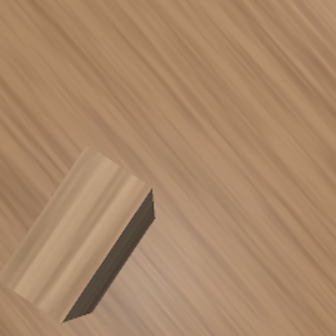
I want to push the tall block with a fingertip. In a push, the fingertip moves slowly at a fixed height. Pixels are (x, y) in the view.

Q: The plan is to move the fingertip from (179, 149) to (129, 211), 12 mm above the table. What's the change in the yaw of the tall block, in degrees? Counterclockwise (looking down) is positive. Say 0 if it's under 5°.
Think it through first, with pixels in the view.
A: In the view, it goes mostly down.
The center of mass is at (90, 243). Projected to the push's height, it's at (98, 248).
The push's line passes through the center of mass.
Pushing down, through the center of mass, slides it with almost no turn.
Answer: 0
